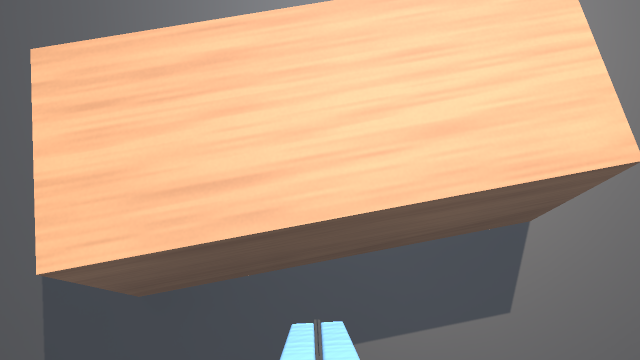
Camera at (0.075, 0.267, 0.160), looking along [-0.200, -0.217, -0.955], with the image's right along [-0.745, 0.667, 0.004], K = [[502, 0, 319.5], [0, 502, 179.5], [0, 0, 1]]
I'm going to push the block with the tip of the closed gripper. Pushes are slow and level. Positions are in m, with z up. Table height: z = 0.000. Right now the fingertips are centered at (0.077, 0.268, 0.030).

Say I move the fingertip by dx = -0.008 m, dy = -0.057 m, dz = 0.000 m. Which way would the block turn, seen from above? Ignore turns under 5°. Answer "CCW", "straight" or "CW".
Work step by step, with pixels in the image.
The push goes from (318, 344) to (202, 158).
In the image, it goes mostly up.
The center of mass is at (324, 150).
The push's line passes left of the center of mass.
Pushing up, left of the center of mass, turns it clockwise.
Answer: CW
